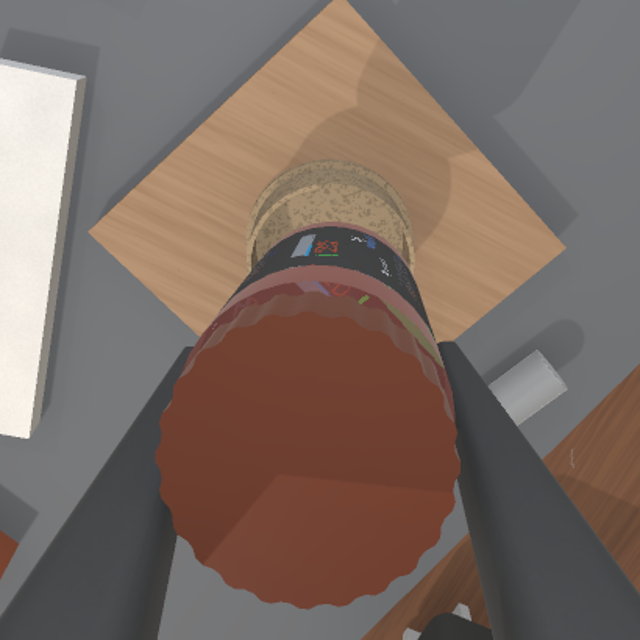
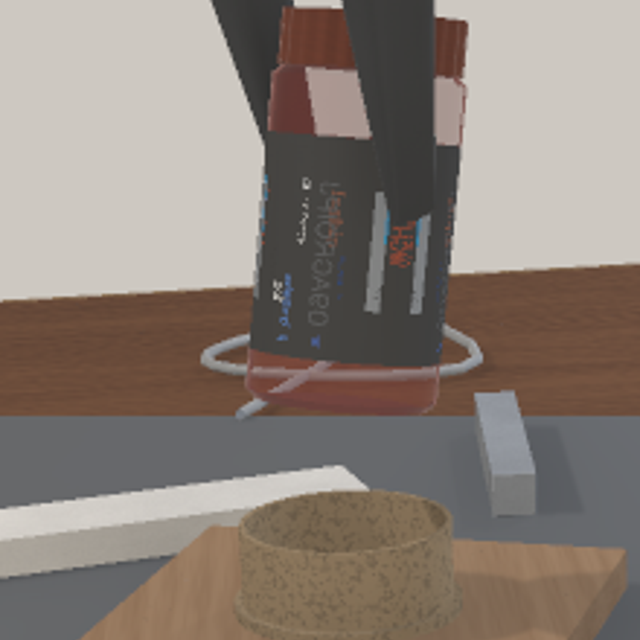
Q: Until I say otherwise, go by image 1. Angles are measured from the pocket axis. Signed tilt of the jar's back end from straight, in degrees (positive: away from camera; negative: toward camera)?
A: -11°
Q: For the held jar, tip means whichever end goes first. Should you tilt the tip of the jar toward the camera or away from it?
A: toward
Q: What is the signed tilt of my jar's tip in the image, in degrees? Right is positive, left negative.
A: 3°
